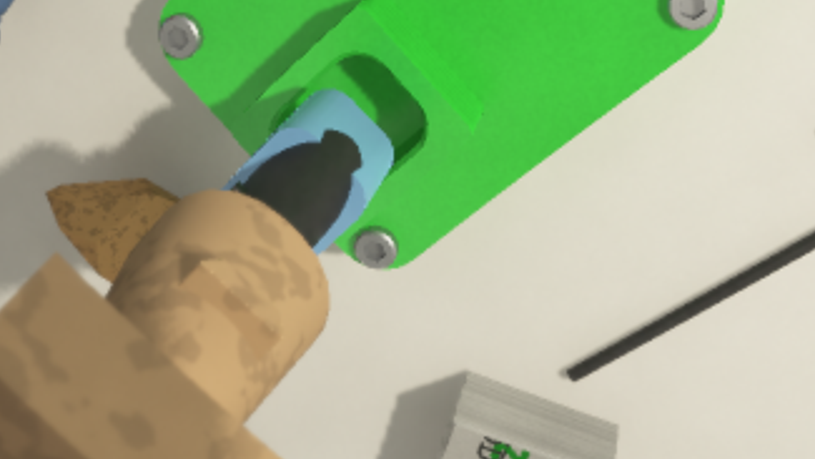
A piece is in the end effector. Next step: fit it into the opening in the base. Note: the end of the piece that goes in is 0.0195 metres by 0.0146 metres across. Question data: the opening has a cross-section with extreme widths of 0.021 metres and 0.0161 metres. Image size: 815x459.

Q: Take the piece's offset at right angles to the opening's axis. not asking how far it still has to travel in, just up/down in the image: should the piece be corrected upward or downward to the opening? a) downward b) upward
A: b
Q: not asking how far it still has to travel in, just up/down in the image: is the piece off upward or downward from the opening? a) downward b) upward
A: a
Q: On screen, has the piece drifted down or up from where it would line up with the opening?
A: Down
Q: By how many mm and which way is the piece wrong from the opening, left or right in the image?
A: 1.6 mm left
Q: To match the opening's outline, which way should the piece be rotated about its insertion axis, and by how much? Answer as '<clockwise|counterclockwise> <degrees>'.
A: clockwise 2.3
